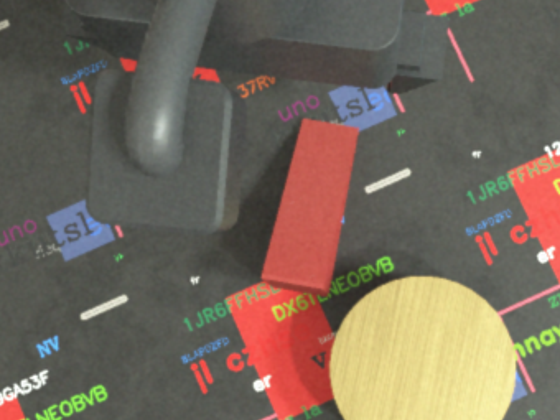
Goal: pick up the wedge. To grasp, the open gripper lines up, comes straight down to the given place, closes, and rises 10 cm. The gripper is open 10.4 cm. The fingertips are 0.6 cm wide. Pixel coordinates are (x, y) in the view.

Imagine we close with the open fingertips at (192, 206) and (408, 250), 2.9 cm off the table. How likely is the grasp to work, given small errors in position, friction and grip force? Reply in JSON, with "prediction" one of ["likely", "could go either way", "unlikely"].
{"prediction": "could go either way"}
